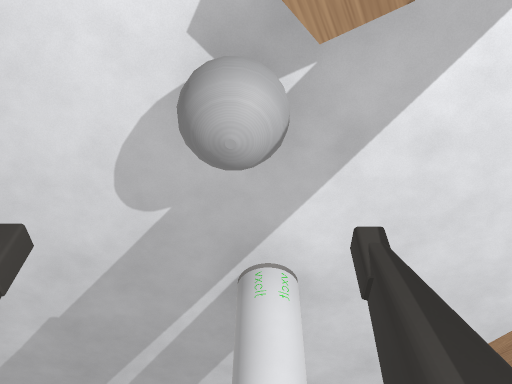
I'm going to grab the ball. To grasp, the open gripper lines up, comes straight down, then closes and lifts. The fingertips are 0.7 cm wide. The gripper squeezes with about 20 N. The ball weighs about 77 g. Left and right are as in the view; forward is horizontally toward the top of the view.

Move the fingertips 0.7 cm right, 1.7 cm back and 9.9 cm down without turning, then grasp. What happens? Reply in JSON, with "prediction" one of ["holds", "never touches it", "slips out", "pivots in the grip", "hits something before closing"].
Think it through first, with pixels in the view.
Open fingertips: [139, 123] and [327, 125]
Their height above the table: 5.5 cm
Way in: clear.
The fingers overlap it by 0.8 cm from their tips.
They meet a corner or a slope.
That's too steep for friction to hold.
Answer: {"prediction": "slips out"}
